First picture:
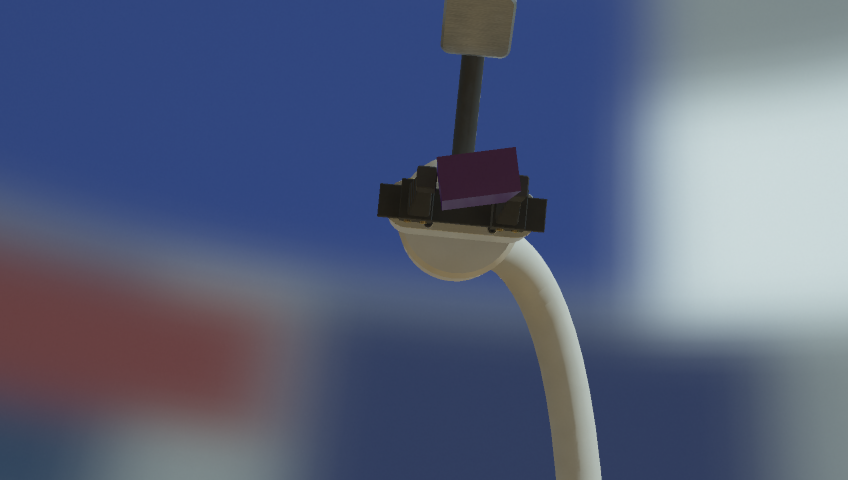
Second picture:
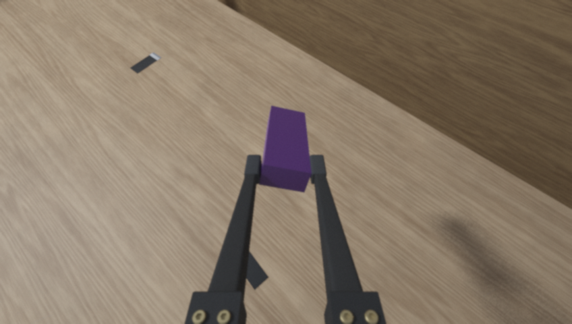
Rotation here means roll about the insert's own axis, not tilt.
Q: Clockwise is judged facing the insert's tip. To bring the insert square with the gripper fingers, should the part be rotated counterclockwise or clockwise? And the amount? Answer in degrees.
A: 12.7° clockwise

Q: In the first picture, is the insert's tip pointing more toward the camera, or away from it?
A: toward

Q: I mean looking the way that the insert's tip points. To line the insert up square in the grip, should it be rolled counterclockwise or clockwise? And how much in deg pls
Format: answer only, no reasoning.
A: 12.7° counterclockwise

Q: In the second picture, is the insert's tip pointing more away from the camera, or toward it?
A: away

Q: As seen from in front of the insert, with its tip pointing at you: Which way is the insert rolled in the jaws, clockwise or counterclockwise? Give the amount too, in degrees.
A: 12.7° counterclockwise

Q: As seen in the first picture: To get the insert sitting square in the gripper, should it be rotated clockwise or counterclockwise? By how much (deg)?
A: 12.7° clockwise
